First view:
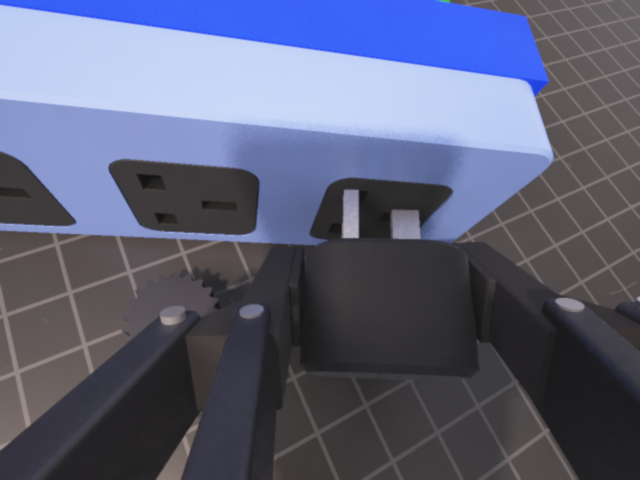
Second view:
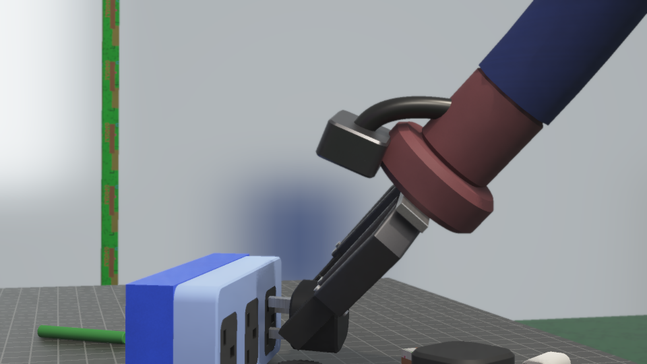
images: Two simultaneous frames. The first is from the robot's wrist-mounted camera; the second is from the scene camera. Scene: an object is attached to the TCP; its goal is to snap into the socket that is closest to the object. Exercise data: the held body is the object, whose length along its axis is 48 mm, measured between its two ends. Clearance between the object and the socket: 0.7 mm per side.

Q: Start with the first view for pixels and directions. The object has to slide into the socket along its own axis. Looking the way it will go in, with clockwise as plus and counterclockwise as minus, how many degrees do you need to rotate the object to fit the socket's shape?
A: +12.6°

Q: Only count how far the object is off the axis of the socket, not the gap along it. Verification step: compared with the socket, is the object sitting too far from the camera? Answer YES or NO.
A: NO

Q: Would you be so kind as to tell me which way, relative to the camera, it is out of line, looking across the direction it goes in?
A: Toward the camera

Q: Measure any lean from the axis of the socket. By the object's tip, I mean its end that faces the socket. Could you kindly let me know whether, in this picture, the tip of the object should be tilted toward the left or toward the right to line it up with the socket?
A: The tip should be tilted toward the left.

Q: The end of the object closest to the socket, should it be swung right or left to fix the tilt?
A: It should be swung left.

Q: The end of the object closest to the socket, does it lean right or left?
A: It leans right.

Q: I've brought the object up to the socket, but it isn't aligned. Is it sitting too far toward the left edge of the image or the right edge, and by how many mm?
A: The right edge, 2 mm

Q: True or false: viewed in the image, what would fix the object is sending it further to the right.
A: False

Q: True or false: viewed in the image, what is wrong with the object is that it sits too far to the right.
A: True
